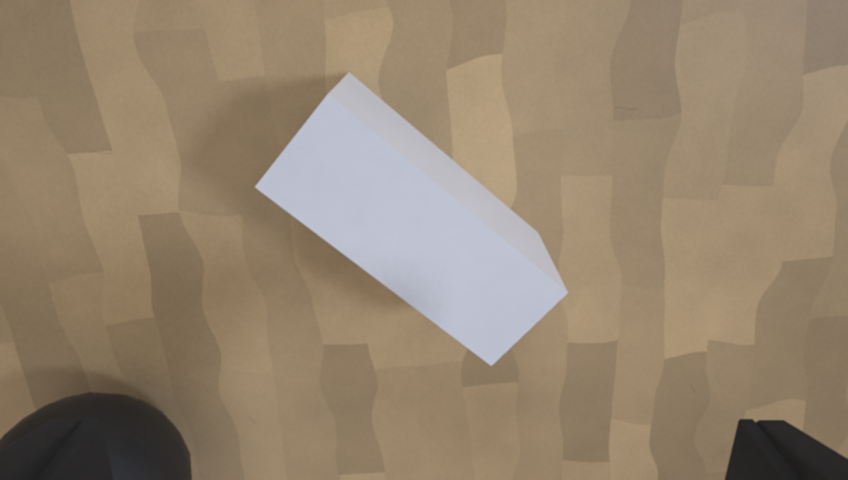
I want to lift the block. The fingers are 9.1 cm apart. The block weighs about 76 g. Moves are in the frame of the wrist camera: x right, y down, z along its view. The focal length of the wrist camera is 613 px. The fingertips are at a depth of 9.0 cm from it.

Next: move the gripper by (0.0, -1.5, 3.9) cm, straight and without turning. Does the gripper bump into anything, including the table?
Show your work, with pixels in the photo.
Path of the gripper's tip: (419, 451) to (420, 314)
Height above the table: 10.4 cm to 6.2 cm
Nothing is in the way.
Answer: No
